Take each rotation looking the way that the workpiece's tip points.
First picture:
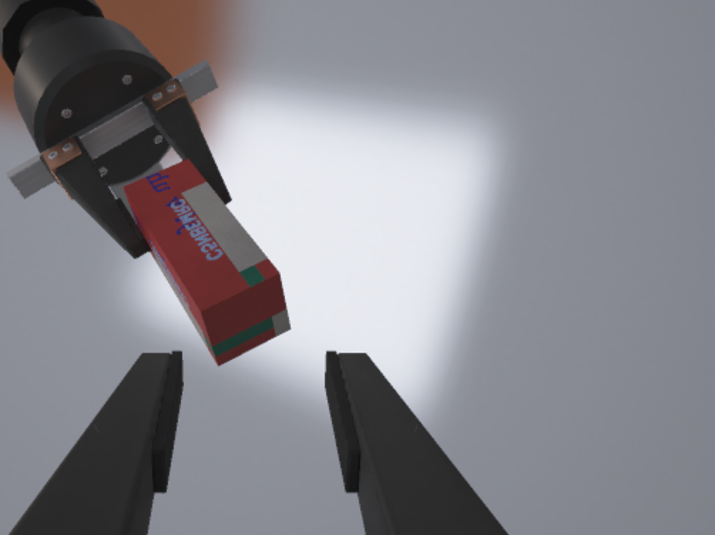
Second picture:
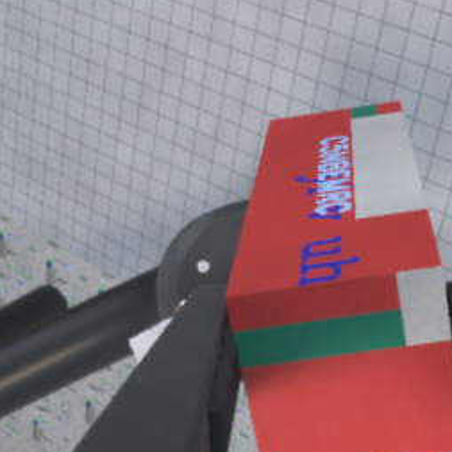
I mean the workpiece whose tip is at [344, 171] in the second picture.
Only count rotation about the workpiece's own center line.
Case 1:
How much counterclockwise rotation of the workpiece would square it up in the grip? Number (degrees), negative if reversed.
-9
